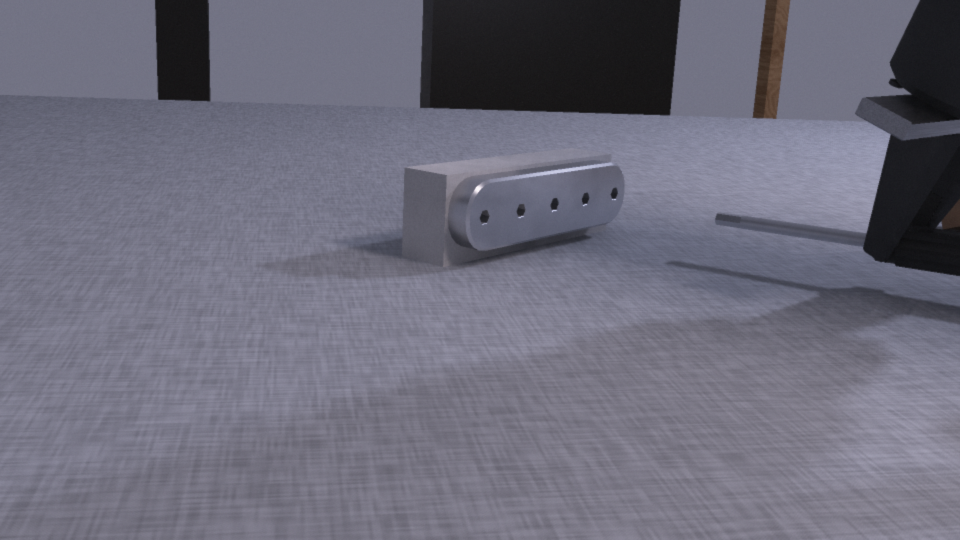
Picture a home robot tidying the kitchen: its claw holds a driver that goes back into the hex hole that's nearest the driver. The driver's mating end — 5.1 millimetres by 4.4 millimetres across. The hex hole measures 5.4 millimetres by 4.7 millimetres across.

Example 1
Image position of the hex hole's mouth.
[614, 193]
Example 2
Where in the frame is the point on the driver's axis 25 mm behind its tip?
[781, 227]
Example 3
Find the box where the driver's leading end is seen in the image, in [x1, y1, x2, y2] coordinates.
[714, 212, 719, 224]
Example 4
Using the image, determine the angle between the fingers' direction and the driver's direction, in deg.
71
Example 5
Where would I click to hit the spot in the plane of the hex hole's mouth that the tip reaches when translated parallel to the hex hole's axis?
[614, 199]
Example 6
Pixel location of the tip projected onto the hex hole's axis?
[717, 211]
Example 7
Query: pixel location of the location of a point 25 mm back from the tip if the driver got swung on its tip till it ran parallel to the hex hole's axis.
[777, 229]
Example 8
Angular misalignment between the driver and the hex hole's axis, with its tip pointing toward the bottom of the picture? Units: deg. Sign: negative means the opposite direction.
2
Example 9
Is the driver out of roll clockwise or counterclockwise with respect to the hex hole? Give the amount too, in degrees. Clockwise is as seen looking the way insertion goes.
Hard to tell from this view: somewhere between 18° clockwise and 18° counterclockwise. I'd look again from closer, or from another side.
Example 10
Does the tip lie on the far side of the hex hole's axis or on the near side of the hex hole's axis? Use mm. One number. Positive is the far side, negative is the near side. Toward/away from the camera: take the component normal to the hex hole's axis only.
1
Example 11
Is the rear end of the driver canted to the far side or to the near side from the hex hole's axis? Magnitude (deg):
7° to the far side
